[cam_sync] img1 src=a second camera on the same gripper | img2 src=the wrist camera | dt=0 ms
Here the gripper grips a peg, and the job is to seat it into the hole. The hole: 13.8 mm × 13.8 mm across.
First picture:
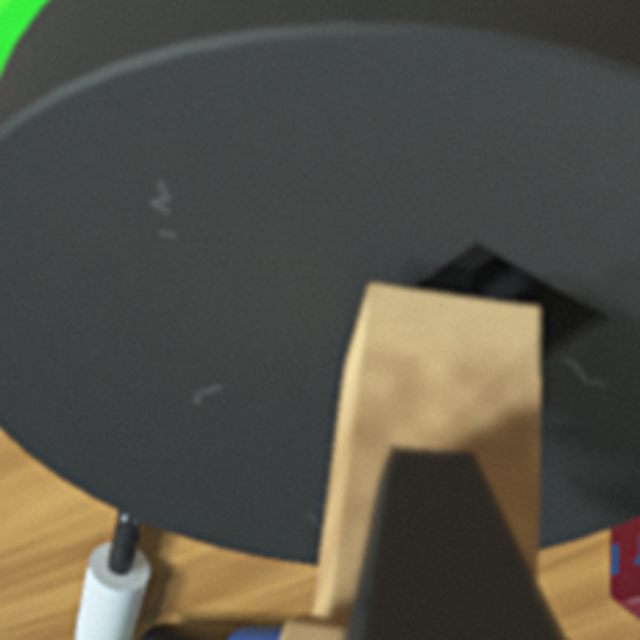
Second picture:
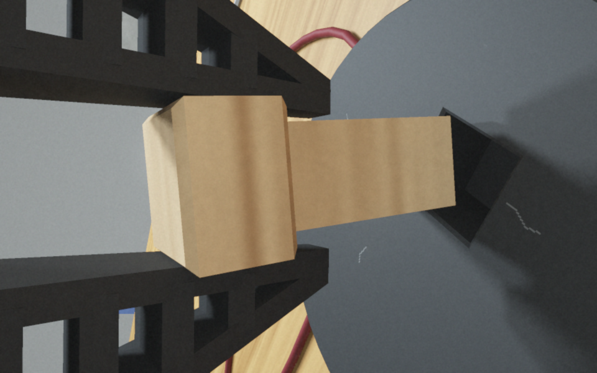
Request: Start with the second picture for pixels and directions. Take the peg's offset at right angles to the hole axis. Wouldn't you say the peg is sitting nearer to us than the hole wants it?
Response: No
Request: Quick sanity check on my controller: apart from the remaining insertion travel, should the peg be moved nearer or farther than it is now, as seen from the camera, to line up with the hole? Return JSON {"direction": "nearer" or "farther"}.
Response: {"direction": "nearer"}
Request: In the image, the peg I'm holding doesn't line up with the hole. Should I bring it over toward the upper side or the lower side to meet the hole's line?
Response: lower
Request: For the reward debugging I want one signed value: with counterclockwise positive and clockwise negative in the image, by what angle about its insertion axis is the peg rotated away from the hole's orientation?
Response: 32°
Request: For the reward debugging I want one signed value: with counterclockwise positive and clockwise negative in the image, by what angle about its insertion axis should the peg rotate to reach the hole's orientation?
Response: -32°
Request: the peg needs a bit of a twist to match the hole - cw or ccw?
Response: cw
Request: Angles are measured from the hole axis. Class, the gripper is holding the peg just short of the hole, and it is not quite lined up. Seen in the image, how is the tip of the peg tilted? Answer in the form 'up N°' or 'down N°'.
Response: up 6°
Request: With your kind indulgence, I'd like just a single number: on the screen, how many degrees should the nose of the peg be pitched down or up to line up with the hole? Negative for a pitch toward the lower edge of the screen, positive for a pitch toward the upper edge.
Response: -6°
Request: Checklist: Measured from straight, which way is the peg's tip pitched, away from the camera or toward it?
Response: The tip is pitched 3° toward the camera.
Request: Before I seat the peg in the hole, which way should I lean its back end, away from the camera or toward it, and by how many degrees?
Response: Toward the camera, by 3 degrees.
